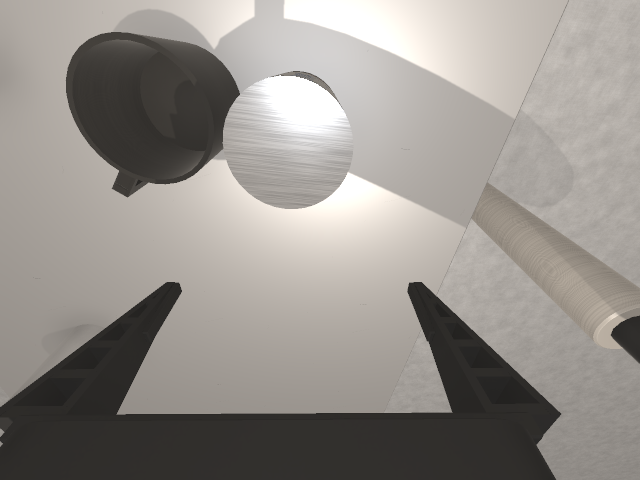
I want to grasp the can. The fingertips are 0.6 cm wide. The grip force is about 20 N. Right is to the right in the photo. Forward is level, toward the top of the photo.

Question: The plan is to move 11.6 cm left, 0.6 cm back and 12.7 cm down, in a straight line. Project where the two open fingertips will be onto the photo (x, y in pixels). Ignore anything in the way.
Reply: (105, 192) and (229, 192)

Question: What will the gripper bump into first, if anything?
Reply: Nothing
